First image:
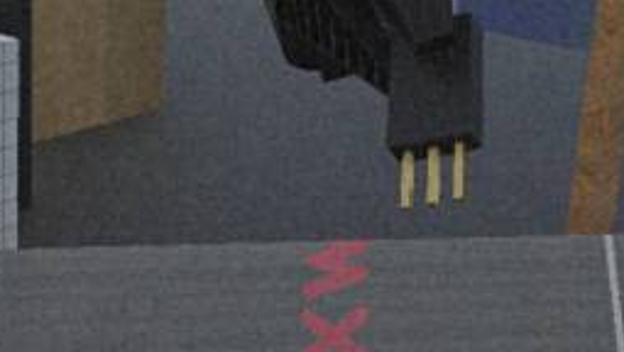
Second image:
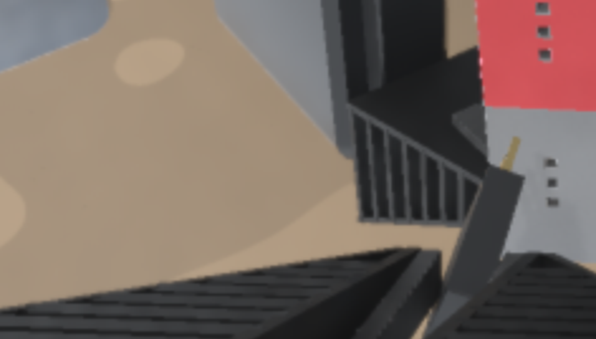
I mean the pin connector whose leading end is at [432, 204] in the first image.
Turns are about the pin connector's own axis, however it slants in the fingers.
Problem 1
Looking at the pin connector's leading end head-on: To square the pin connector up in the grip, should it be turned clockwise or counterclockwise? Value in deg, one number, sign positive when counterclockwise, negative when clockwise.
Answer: -23
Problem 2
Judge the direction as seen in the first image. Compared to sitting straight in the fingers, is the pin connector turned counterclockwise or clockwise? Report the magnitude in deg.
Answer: counterclockwise, 23°
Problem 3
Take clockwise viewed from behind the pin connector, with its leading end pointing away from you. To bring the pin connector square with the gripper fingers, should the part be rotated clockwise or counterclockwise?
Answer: counterclockwise
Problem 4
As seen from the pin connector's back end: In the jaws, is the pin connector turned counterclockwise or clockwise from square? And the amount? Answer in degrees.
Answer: clockwise, 23°
